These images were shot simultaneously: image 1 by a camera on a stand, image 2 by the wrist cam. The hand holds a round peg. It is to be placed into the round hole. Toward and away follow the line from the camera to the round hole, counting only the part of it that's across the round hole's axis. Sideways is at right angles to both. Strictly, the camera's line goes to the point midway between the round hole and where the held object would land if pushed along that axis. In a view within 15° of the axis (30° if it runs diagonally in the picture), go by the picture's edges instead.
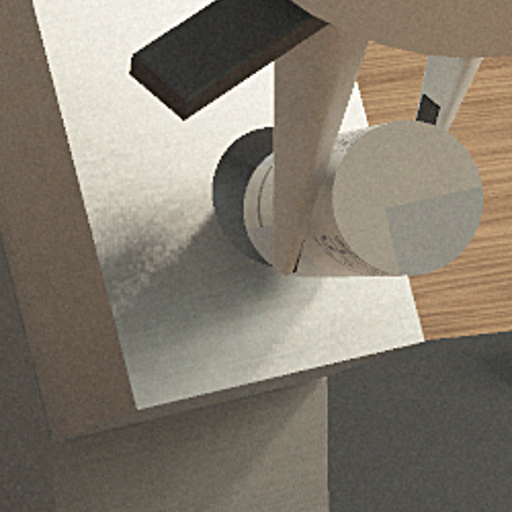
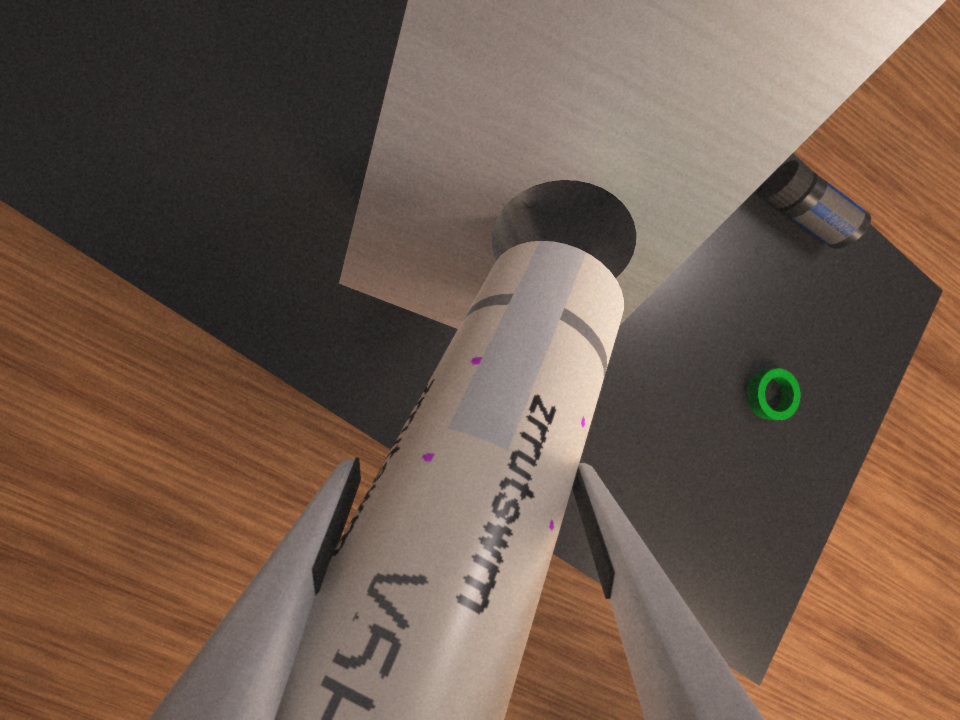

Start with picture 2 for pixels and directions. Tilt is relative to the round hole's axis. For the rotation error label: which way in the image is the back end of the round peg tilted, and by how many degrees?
Left, 13.7°
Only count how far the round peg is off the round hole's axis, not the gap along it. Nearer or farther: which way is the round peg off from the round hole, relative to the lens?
Farther
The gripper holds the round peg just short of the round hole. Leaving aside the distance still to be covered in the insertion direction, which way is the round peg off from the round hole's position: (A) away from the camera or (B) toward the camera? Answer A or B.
A
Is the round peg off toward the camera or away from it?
away
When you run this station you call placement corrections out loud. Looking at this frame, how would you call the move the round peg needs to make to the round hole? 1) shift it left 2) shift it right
2
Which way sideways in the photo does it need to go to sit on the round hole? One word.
right
